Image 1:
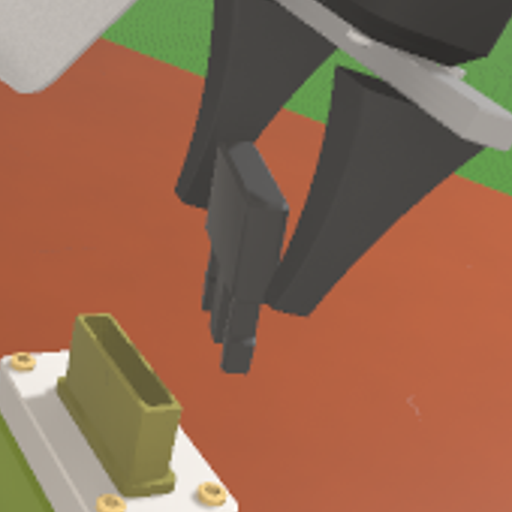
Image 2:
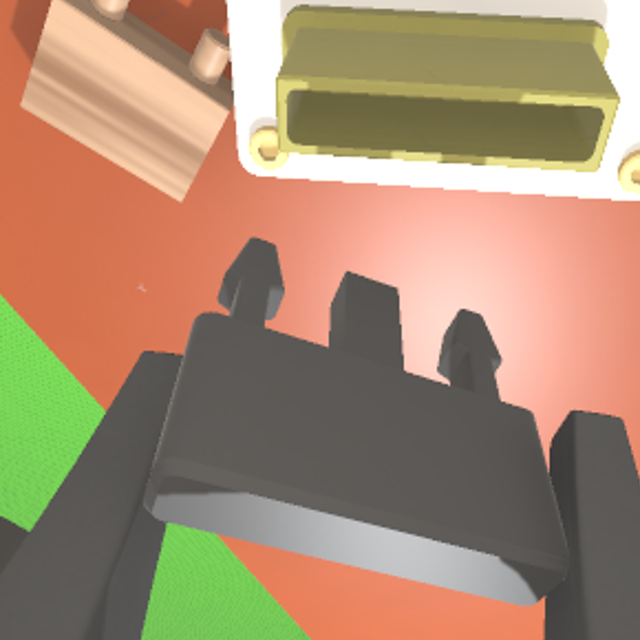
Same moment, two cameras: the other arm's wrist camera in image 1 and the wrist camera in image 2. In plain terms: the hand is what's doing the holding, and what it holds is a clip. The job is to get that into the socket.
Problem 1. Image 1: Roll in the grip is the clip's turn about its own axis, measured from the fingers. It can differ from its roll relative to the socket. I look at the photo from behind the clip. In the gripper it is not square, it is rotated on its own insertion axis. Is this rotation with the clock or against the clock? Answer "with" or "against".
with
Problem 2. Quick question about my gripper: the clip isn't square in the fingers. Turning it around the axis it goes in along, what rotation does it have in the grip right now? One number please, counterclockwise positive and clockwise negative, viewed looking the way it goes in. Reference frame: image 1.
-17°
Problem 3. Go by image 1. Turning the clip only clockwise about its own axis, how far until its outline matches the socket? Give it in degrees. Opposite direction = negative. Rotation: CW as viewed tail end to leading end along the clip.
-19
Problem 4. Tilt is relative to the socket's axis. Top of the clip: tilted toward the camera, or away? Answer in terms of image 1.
Away
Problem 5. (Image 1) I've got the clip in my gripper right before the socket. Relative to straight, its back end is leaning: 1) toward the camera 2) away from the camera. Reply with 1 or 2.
2
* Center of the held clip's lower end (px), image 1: (223,337)
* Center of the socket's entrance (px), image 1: (126,358)
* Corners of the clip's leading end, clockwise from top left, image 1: (200,304), (224,306), (249,374), (222,372)
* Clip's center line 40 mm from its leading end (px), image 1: (252,169)
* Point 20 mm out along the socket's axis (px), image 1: (140,281)
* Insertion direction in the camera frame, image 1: [-0.09, 0.89, 0.45]
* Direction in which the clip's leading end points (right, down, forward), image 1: [-0.06, 0.92, 0.39]
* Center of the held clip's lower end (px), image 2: (364,294)
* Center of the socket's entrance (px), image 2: (440,126)
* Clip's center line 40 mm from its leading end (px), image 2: (367,546)
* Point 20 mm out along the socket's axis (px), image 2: (443,207)
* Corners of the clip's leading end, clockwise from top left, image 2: (250,235), (484,315), (464,346), (238,271)
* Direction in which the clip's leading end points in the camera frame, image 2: [0.03, -0.70, 0.71]
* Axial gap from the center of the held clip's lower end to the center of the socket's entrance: 9 mm
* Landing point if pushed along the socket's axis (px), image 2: (368,258)
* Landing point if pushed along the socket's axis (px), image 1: (216,370)
